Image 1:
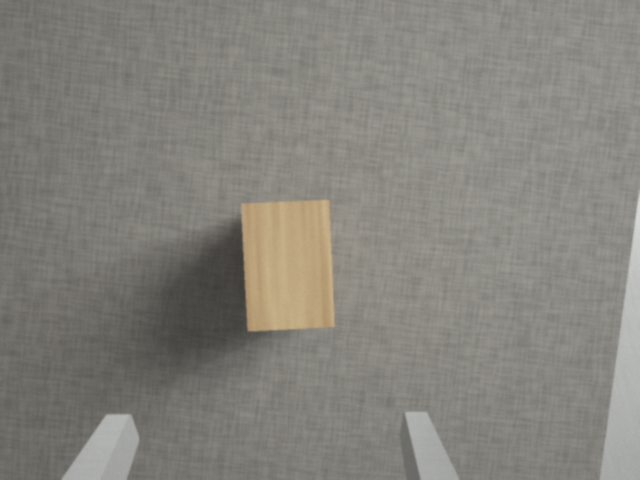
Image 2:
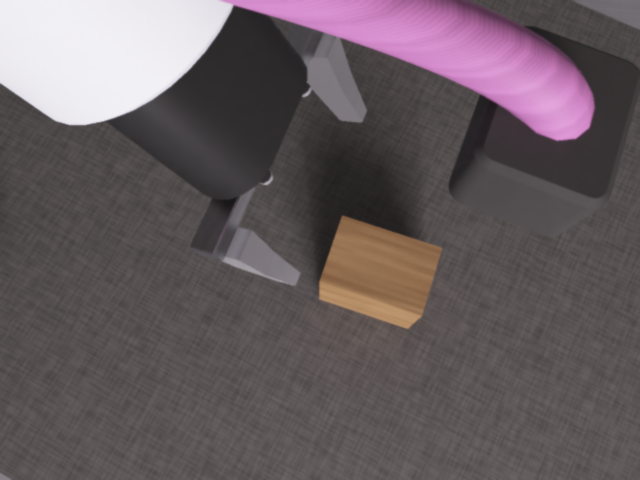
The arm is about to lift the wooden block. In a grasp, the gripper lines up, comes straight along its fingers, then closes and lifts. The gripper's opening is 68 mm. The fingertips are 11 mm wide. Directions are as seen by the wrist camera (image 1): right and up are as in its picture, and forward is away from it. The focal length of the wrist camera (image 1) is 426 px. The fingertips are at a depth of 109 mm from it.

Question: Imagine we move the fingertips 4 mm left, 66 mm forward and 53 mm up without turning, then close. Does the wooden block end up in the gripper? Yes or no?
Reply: No

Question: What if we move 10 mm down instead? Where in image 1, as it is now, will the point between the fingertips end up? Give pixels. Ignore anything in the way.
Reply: (268, 465)
